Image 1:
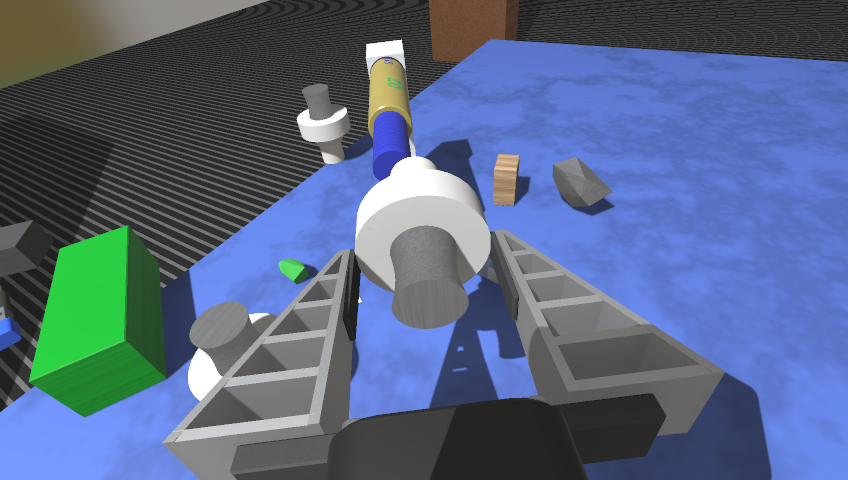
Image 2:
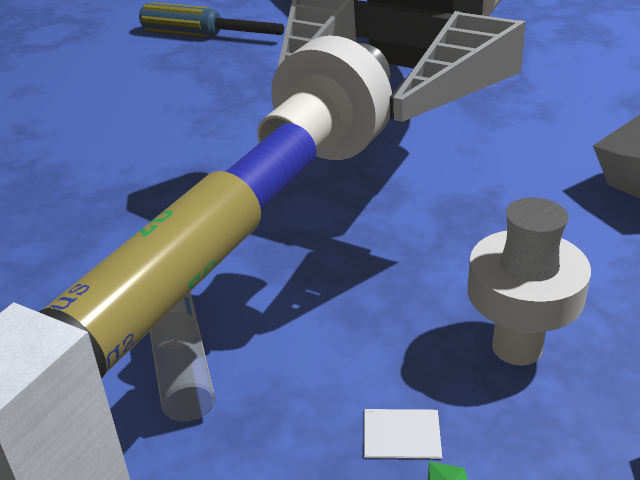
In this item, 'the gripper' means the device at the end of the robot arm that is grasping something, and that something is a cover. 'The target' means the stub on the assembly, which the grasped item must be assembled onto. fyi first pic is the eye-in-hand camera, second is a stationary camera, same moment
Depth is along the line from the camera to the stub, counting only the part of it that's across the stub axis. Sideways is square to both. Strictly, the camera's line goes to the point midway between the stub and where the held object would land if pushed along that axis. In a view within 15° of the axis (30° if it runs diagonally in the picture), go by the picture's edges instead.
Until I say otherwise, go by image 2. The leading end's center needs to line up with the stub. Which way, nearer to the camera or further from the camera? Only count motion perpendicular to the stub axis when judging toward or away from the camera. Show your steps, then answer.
Image 2: leading end at (281, 141), stub at (295, 145)
Image 1: leading end at (414, 178), stub at (392, 168)
Let g be the gap along the axis, d the offset away from image 2's camera, and s the offset downward in image 2
s ≈ -4.5 mm
In image 2 it looks -3.0 mm out along the axis: 0.67 g - 0.74 d - 0.01 s = -3.0
In image 1 it looks 4.5 mm out along the axis: 0.52 g + 0.55 d + 0.66 s = 4.5
Solving: g = 5.1 mm, d = 8.7 mm
Answer: Nearer
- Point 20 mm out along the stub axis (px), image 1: (394, 193)
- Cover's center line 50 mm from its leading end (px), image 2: (341, 90)
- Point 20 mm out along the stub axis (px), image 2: (320, 122)
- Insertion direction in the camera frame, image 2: [-0.48, 0.53, -0.70]
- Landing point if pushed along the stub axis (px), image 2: (274, 147)
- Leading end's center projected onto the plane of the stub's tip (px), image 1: (413, 171)
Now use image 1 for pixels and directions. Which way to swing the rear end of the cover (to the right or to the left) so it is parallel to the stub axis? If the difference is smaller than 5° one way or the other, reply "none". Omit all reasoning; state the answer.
none
